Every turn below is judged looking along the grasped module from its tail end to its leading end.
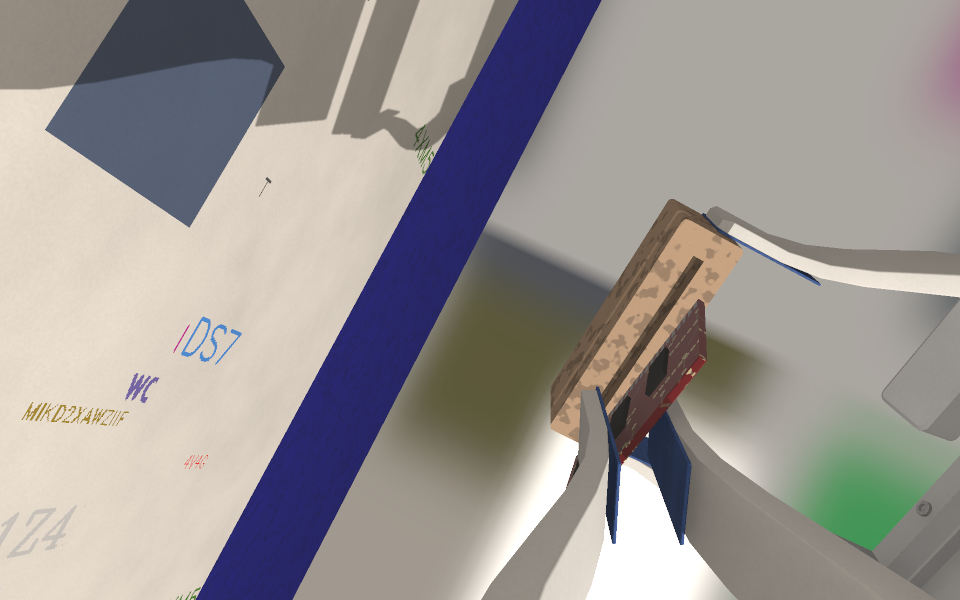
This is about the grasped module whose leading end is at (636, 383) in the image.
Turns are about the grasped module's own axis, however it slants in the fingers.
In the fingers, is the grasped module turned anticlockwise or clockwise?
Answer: clockwise
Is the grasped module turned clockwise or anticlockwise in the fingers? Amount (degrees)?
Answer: 31° clockwise
